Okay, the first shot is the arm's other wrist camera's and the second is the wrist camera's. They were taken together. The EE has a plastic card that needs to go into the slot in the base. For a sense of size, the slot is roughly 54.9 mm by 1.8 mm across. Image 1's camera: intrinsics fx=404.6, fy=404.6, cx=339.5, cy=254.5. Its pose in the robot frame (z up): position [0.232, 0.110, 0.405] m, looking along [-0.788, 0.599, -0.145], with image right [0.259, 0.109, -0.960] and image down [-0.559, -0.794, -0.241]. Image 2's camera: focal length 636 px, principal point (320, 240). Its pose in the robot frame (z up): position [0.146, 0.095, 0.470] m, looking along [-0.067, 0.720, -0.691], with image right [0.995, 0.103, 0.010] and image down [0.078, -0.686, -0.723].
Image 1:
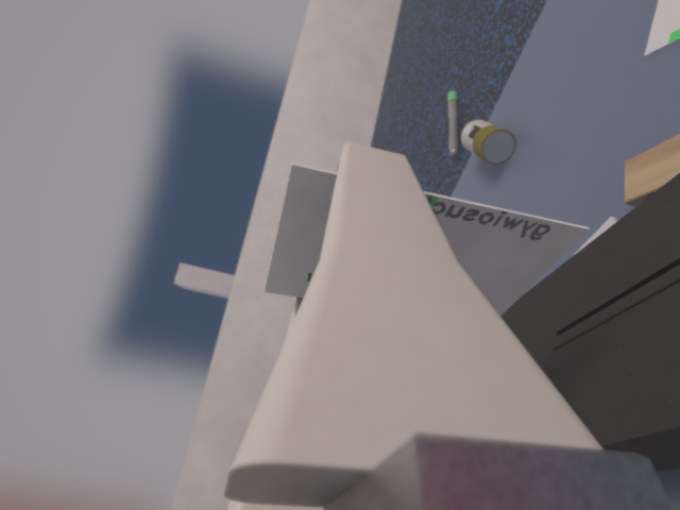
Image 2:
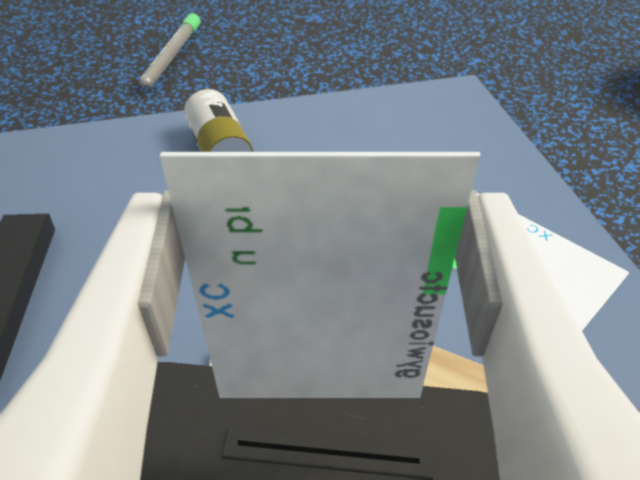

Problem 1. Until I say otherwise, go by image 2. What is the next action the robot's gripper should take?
Tilt the plastic card's back end 5 deg away from the camera, pivoting on its tip. Twist it 6 deg clockwise, as seen from its back end. Move the plastic card 2.6 mm right and 1.2 mm toward the camera. Then guide it straight in.
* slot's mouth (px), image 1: (611, 301)
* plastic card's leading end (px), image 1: (532, 284)
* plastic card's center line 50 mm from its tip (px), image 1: (391, 258)
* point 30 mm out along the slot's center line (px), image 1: (532, 281)
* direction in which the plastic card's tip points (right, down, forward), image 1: [0.97, 0.17, 0.19]
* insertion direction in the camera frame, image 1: [0.96, 0.24, 0.14]
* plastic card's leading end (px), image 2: (319, 396)
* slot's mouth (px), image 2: (327, 451)
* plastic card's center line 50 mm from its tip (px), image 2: (319, 283)
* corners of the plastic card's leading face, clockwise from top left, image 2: (225, 395), (414, 395), (414, 398), (225, 398)
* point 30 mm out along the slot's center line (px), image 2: (329, 396)
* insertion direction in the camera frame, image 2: [-0.01, 0.72, 0.69]
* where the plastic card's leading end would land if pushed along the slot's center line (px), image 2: (319, 447)
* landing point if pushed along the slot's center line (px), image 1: (604, 302)
